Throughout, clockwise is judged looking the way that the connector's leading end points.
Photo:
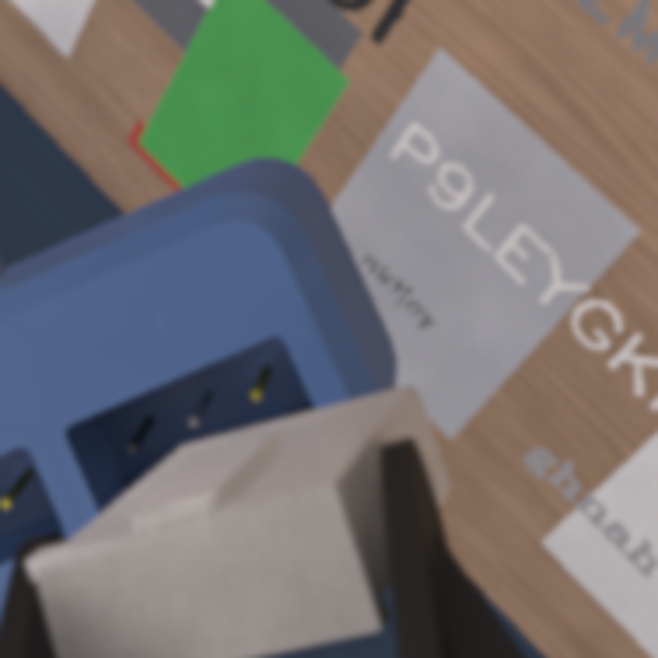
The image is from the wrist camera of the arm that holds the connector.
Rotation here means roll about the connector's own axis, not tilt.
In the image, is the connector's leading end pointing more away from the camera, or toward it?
away
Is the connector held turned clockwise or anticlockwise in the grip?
anticlockwise
